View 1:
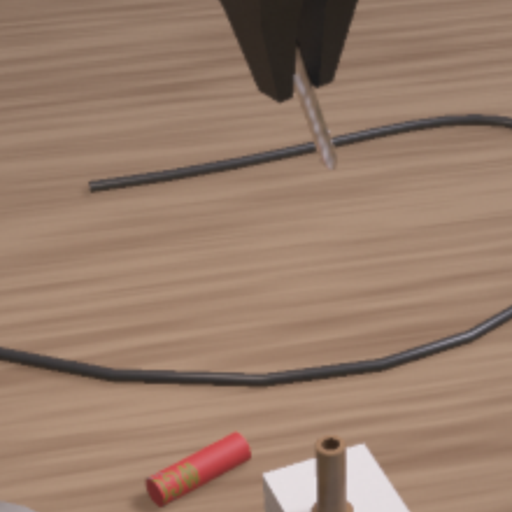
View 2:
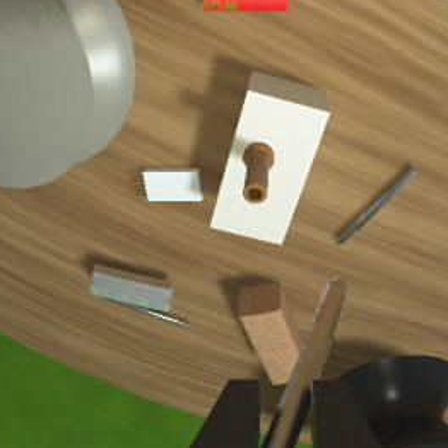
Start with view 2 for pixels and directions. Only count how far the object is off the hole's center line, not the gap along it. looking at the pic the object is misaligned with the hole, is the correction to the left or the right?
to the left
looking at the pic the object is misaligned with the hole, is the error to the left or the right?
to the right
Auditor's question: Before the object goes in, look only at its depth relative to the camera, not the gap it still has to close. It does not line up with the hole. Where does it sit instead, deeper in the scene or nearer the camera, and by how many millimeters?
Nearer the camera, 24 mm
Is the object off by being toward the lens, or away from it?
Toward the lens, 24 mm.
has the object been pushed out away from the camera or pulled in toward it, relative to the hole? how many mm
pulled in toward the camera, 24 mm
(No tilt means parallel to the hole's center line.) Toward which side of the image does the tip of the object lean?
Right
